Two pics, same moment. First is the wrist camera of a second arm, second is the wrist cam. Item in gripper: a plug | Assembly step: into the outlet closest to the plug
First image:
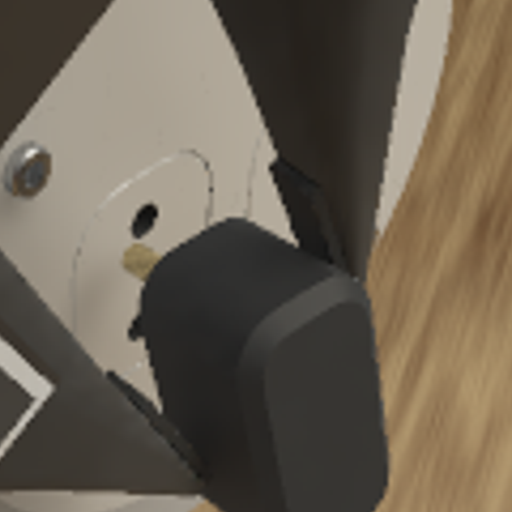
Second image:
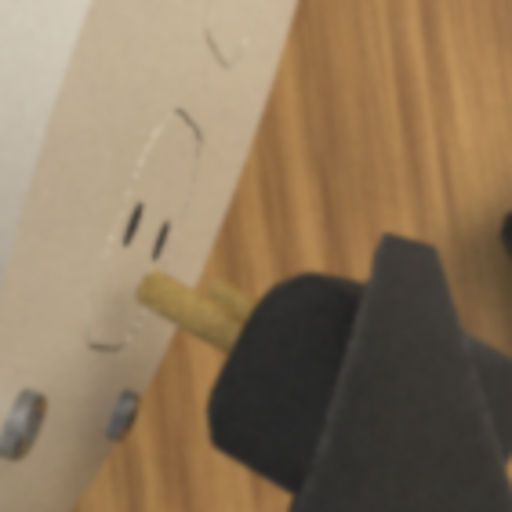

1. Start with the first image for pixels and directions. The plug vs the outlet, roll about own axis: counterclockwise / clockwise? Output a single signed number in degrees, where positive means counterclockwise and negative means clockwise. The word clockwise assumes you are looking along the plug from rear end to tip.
7

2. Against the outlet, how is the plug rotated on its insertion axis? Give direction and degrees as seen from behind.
Anticlockwise 7°

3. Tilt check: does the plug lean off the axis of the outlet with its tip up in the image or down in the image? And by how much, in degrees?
down, 1 degree

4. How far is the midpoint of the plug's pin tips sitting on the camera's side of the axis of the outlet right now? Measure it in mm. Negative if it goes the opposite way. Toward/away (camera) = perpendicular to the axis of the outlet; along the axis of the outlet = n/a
3

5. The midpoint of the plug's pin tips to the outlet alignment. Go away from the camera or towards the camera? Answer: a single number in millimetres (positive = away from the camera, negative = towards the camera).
3

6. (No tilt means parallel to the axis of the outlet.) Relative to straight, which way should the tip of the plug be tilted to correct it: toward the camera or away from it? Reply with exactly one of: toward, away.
toward

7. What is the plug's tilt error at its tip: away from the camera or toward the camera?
The tip is off by 17° away from the camera.

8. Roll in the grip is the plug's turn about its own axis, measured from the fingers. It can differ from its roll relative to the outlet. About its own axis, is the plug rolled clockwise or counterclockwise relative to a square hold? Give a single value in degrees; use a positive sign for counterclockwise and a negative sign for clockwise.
-26
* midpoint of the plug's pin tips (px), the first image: (147, 313)
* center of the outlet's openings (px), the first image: (142, 275)
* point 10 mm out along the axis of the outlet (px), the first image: (191, 308)
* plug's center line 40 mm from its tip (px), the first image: (324, 430)
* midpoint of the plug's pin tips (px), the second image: (181, 289)
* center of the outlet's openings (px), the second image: (147, 233)
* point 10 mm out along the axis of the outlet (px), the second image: (227, 260)
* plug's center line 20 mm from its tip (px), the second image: (321, 370)
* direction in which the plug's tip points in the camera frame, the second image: [-0.86, -0.42, 0.30]
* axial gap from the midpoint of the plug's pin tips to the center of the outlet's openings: 6 mm
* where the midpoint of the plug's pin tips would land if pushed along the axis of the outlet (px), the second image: (133, 273)
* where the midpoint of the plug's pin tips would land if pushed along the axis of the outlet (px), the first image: (118, 293)

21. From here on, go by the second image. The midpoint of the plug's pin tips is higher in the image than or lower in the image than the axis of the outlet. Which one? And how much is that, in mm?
lower, 5 mm

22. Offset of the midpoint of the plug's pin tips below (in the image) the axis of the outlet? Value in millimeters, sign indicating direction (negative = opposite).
5

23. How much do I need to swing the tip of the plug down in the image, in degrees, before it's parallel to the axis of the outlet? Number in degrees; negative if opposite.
10

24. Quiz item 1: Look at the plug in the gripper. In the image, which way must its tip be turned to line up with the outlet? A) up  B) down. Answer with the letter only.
B
